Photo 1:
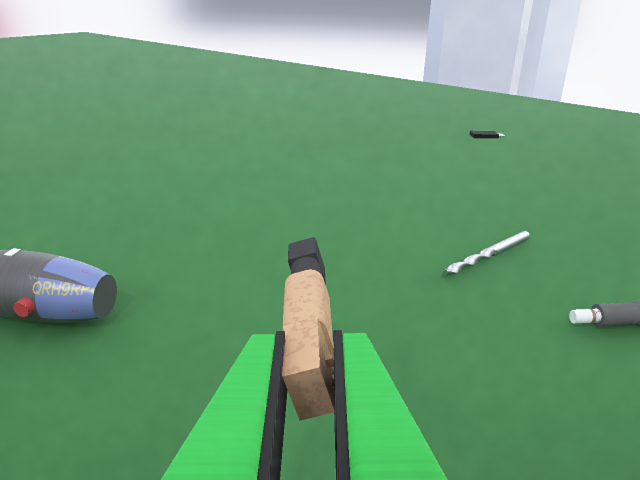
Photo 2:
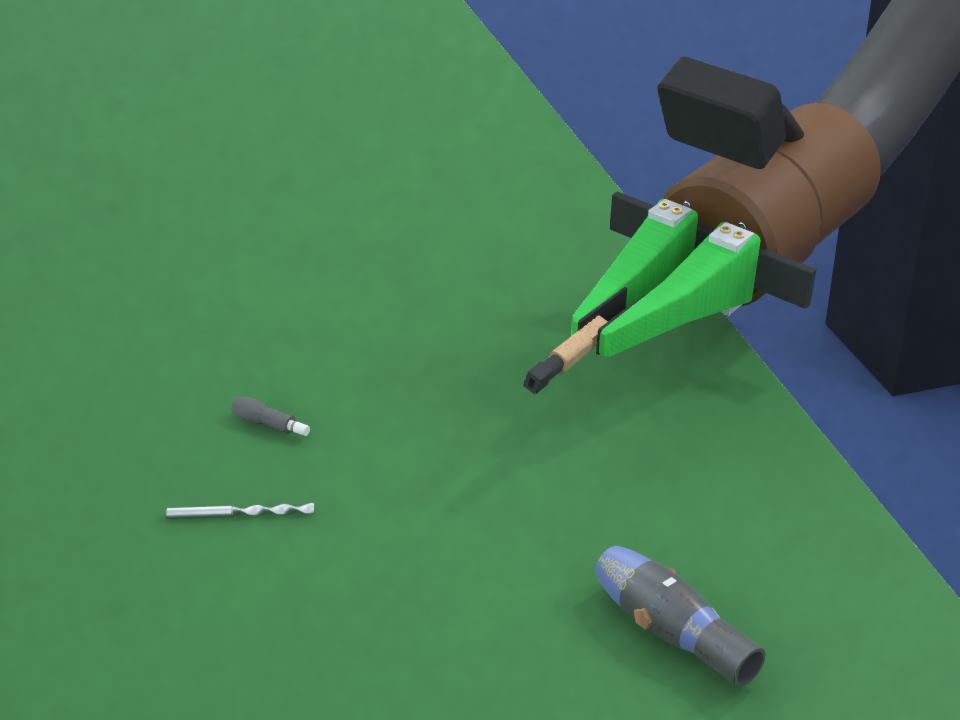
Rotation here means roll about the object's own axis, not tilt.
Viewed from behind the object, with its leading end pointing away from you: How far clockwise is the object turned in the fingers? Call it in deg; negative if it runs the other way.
-15

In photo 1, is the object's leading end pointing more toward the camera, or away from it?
away

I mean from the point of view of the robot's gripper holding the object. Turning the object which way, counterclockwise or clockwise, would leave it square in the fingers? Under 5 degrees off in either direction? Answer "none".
clockwise
